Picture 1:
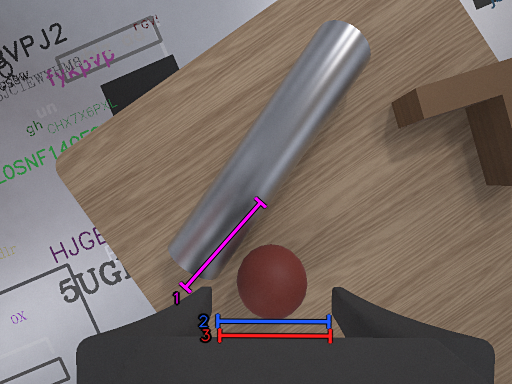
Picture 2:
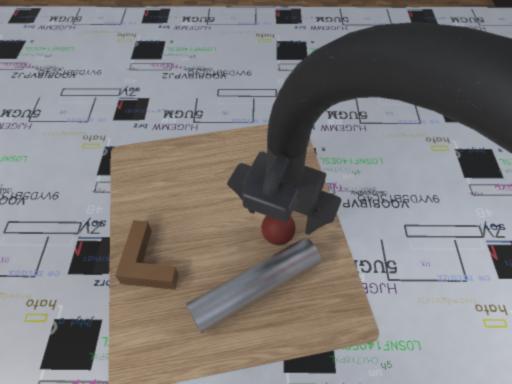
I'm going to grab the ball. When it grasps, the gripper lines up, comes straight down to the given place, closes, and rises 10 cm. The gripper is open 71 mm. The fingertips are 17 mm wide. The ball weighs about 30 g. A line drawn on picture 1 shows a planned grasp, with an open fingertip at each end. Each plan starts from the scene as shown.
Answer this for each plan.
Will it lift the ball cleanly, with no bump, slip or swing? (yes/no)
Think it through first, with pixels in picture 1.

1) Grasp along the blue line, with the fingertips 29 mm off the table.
Open fingertips: [217, 321] and [328, 321]
Way in: clear.
The fingers overlap it by 11 mm from their tips.
They meet a corner or a slope.
That's too steep for friction to hold.
Answer: no

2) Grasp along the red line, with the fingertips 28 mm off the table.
Open fingertips: [219, 335] and [330, 336]
Way in: clear.
Between the pads: nothing. They close 3 mm to the side of it.
Answer: no
